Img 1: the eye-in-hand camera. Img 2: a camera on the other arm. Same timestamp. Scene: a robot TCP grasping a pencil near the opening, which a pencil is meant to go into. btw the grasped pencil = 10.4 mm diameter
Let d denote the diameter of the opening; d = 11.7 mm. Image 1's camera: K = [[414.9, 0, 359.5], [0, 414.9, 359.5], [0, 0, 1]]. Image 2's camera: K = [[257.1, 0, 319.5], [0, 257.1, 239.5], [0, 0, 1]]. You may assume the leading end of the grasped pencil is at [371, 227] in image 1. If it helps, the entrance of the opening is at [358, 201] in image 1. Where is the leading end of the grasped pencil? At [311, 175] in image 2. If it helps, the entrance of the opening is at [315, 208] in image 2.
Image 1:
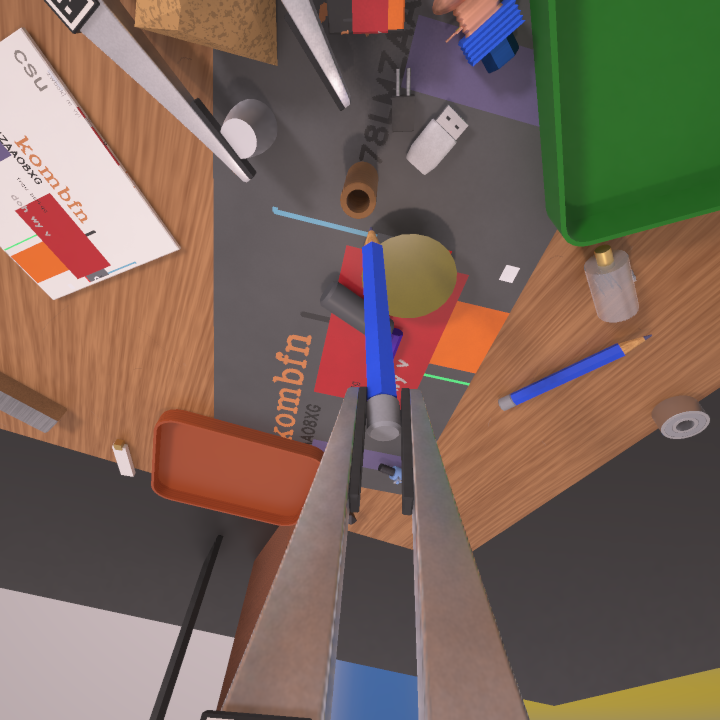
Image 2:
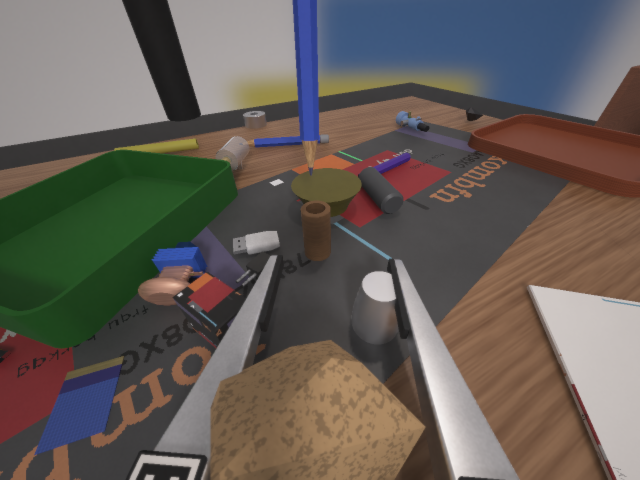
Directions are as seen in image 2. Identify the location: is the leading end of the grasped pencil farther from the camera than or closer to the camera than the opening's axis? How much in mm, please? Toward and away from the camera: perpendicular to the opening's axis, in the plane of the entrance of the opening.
Farther, 9.5 mm

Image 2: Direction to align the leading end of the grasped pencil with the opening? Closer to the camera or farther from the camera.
Closer

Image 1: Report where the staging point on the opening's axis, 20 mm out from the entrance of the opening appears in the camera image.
[355, 216]

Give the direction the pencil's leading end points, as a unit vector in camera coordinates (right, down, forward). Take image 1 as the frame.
[-0.02, -0.74, 0.67]

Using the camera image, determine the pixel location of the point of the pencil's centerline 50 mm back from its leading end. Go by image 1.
[375, 294]

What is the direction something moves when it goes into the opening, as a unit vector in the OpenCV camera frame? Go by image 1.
[0.07, -0.65, 0.76]

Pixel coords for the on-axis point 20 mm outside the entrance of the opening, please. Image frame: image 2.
[314, 177]

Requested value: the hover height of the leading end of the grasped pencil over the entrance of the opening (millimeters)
16.7 mm

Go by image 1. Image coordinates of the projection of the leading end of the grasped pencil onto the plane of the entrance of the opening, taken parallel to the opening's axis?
[372, 214]

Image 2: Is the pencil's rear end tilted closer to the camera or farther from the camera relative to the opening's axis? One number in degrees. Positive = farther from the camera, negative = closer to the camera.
8.8

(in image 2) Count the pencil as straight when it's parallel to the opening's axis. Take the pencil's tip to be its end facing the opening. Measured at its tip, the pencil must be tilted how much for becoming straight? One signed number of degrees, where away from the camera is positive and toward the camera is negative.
+8.8°

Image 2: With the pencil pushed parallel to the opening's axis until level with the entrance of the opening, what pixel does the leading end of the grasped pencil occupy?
[312, 199]

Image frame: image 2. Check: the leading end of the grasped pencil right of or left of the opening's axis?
Left

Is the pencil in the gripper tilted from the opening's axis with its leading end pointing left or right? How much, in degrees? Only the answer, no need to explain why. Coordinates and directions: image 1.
Left, 5.7°

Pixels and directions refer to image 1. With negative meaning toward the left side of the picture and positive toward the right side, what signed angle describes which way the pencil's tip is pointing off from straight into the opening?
-5.7°

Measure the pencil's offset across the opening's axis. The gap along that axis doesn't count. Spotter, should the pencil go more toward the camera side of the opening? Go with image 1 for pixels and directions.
Yes

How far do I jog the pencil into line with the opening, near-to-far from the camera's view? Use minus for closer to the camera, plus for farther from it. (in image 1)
-5.2 mm
